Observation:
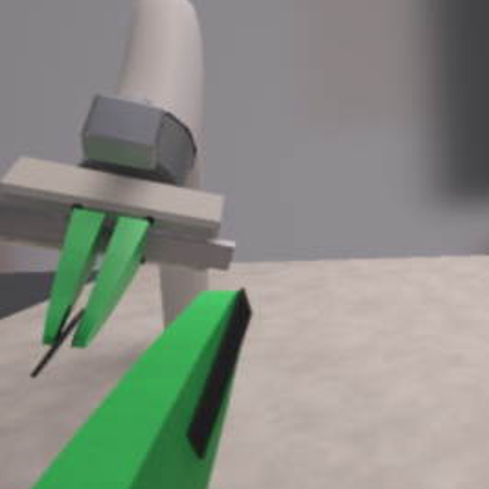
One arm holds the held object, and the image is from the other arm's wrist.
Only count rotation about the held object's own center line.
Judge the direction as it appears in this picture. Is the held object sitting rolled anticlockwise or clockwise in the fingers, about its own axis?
clockwise
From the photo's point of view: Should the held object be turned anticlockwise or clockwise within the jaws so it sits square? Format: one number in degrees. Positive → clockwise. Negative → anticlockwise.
-21
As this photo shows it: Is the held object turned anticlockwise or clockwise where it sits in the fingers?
clockwise
